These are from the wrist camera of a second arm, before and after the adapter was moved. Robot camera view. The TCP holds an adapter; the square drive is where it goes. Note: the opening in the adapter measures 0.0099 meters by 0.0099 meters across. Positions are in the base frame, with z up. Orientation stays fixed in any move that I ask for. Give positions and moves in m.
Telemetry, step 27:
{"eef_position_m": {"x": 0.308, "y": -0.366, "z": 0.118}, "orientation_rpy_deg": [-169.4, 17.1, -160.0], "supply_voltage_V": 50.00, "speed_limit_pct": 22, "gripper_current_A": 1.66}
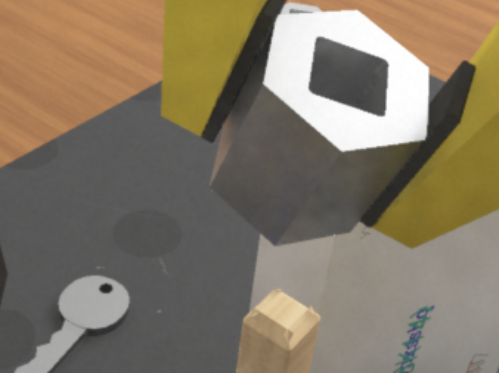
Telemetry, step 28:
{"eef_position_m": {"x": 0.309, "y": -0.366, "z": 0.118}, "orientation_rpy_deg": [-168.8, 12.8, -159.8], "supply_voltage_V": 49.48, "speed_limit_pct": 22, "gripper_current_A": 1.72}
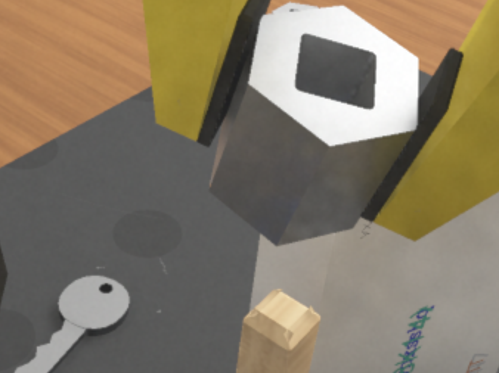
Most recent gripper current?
1.72 A

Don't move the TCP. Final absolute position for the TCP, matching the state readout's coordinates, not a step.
{"x": 0.309, "y": -0.366, "z": 0.118}

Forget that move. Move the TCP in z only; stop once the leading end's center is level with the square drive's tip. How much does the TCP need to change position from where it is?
{"x": 0.000, "y": 0.000, "z": -0.029}
